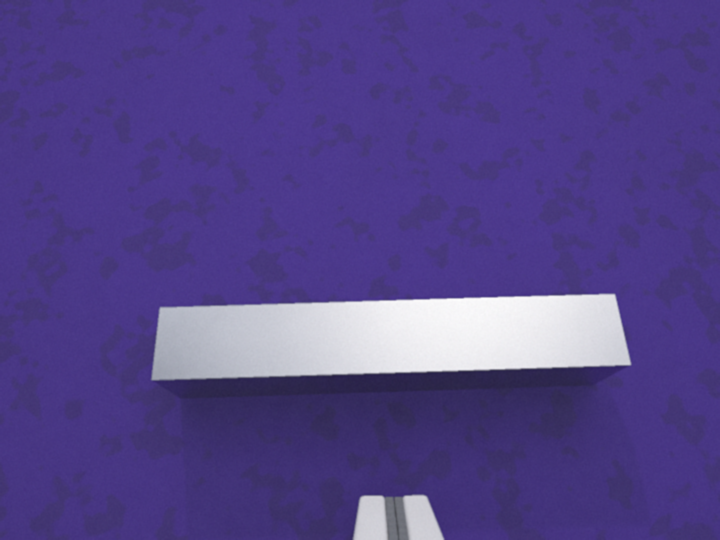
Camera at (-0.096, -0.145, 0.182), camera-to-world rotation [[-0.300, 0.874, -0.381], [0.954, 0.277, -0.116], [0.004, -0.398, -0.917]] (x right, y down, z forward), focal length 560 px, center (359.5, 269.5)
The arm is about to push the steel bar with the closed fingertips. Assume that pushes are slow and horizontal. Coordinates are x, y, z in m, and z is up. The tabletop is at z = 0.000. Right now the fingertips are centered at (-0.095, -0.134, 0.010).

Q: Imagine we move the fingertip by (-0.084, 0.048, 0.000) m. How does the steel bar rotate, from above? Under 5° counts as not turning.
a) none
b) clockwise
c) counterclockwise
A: c

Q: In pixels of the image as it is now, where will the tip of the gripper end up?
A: (606, 307)

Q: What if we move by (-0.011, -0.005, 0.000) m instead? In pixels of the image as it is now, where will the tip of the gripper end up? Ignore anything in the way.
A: (387, 485)

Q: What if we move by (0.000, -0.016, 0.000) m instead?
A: (340, 513)
